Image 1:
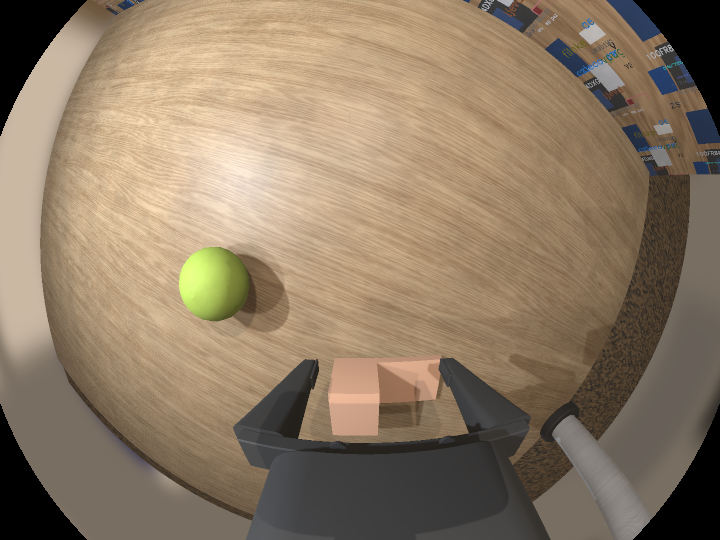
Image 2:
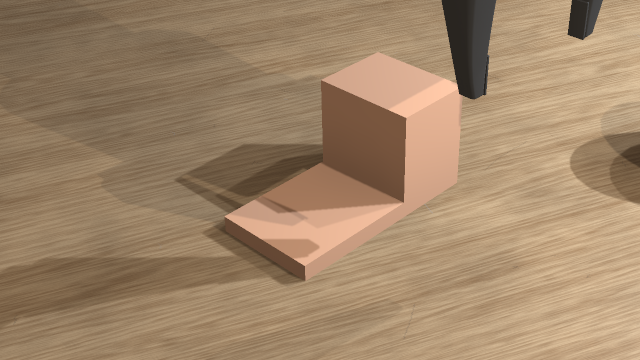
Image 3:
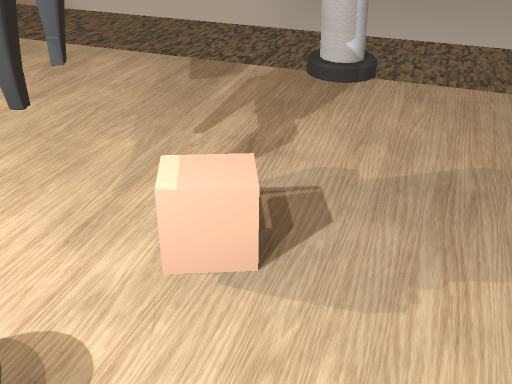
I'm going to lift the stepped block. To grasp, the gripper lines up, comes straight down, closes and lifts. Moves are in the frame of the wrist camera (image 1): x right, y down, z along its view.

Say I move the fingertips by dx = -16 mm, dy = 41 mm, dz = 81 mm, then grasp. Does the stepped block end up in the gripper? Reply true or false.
false
